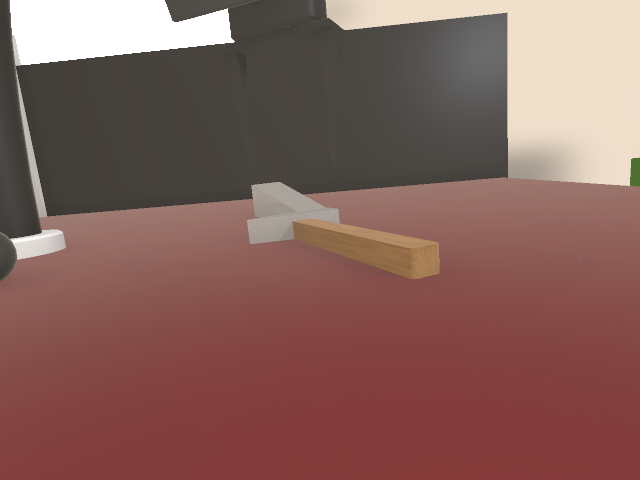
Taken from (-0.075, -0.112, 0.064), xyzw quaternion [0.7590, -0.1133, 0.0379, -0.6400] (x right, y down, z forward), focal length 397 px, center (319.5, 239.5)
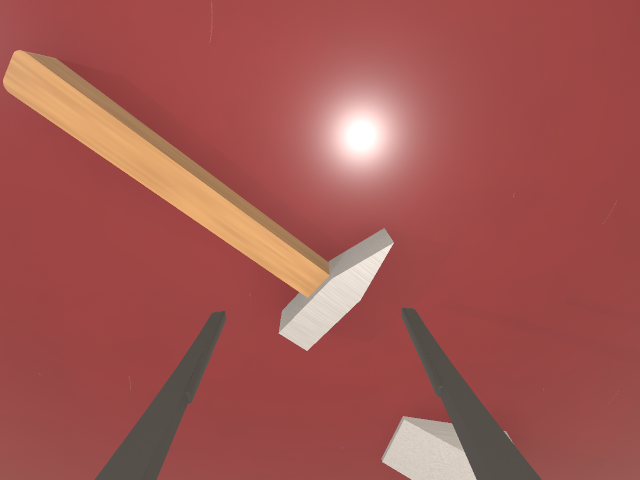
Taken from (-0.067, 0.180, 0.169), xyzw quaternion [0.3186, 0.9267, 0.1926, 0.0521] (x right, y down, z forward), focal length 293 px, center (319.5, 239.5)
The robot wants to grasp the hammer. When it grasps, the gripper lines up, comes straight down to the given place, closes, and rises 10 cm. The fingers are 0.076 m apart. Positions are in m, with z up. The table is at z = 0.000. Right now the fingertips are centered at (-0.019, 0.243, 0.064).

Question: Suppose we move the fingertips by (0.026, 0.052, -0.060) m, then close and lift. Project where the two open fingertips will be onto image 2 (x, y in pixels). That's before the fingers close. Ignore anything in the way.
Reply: (275, 327) and (384, 325)

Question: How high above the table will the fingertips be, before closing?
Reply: 0.004 m

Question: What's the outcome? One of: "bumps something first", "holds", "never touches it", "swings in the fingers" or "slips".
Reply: slips

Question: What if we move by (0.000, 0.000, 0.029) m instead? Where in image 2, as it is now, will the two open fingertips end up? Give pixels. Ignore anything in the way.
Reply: (202, 369) and (425, 364)

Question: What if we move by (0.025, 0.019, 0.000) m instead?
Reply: (215, 368) and (376, 364)
